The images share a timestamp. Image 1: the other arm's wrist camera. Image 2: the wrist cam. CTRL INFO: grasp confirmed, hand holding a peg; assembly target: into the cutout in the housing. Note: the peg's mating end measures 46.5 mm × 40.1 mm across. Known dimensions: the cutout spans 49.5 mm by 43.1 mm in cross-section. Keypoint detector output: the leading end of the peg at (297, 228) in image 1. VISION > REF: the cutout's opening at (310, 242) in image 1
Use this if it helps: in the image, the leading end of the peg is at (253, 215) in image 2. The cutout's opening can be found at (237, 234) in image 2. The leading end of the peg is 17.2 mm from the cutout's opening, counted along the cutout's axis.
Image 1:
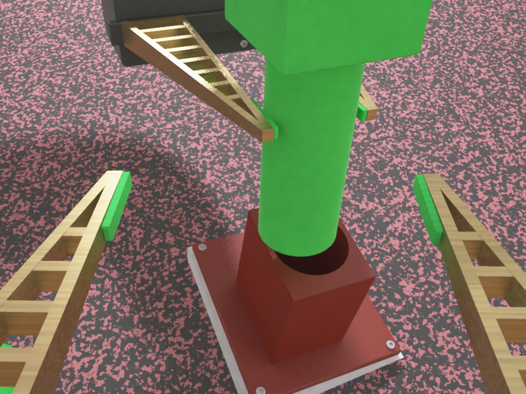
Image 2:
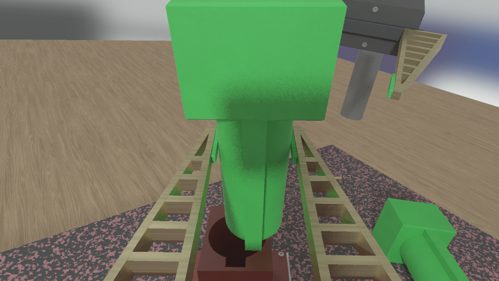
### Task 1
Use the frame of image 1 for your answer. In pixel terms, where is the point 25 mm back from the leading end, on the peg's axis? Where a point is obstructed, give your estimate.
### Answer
(301, 190)

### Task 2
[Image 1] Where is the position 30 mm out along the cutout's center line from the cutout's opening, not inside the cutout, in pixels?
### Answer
(322, 206)

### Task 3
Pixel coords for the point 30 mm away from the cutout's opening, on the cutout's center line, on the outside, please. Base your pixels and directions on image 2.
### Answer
(235, 202)

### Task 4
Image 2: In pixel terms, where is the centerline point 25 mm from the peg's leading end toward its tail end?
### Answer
(253, 192)

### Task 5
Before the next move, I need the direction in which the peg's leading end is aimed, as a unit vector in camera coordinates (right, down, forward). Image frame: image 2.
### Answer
[0.00, 0.78, 0.63]

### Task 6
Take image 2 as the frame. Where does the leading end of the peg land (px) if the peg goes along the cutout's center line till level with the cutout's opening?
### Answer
(254, 233)

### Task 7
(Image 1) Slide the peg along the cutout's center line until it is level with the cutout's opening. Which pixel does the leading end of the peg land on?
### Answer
(291, 248)

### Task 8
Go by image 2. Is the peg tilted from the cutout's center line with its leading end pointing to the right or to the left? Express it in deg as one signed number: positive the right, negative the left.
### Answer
-0.8

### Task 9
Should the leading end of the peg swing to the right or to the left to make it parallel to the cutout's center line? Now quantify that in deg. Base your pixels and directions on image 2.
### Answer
0.8° right

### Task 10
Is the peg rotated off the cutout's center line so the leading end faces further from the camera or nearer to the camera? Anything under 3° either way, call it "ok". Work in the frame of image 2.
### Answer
Further

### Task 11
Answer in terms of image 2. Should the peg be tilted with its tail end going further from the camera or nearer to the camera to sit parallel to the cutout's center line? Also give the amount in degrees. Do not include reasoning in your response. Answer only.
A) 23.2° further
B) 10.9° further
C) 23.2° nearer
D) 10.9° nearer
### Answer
B

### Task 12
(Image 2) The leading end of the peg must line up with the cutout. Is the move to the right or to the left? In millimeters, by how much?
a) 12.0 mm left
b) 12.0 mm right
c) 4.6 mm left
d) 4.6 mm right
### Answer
a

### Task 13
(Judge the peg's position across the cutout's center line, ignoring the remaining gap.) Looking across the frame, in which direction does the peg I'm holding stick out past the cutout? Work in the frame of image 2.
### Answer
To the right.

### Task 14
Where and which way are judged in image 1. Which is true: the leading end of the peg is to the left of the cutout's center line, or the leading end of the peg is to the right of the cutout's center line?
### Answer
Left

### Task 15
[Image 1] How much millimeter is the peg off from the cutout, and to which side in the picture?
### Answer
8.8 mm to the left
